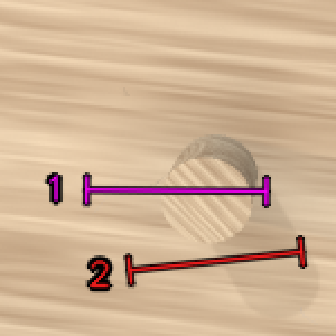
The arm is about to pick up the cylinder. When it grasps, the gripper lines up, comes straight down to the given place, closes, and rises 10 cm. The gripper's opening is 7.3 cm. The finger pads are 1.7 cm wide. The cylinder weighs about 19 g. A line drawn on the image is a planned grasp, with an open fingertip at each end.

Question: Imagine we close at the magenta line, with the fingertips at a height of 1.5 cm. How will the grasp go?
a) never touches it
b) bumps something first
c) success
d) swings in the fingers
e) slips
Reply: c
